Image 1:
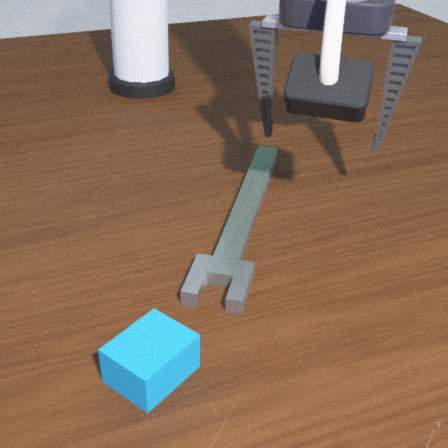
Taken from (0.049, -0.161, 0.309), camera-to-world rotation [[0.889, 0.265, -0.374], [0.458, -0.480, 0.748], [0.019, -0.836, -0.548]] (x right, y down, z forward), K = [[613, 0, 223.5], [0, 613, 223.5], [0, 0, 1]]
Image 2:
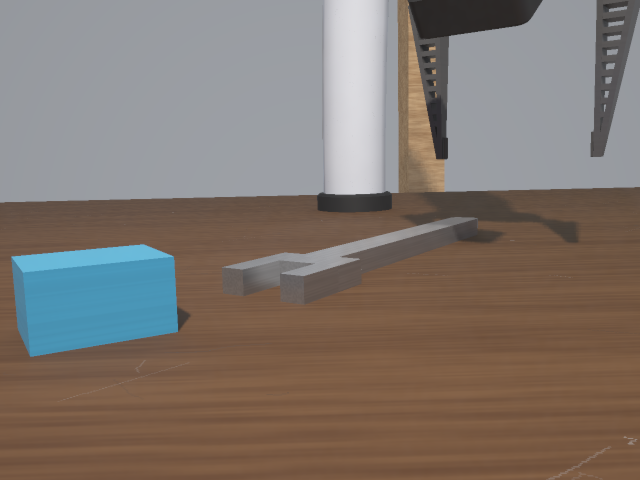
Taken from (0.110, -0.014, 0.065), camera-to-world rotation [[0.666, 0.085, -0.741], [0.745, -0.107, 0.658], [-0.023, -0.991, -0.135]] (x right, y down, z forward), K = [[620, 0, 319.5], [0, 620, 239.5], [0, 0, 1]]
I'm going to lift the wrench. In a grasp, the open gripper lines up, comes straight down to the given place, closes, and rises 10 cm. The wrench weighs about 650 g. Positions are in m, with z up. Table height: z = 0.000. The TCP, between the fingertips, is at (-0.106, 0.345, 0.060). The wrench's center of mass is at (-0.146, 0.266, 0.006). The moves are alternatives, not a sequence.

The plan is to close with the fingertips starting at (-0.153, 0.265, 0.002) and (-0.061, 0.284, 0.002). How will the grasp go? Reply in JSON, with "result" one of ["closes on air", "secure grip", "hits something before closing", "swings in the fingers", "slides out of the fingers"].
{"result": "hits something before closing"}

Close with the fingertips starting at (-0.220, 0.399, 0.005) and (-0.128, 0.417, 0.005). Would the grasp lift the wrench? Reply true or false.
false

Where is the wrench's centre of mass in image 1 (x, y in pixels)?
(242, 220)

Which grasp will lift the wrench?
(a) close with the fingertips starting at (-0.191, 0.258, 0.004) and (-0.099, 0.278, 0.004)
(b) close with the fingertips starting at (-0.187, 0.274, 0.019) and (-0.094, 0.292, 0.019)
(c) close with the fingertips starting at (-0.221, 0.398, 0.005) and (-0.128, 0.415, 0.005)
(a)

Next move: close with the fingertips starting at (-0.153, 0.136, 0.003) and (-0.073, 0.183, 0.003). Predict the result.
It swings in the fingers, since they grip too far from its center of mass.

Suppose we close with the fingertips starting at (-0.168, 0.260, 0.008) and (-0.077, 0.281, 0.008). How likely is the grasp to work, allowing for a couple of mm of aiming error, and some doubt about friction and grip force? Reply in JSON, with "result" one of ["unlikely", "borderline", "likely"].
{"result": "likely"}

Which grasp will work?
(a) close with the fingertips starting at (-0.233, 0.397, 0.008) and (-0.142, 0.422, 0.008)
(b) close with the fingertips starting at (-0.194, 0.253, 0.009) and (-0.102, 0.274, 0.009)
(b)

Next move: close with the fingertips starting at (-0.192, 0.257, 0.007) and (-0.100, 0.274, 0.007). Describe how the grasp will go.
It's held firmly, and lifts cleanly.
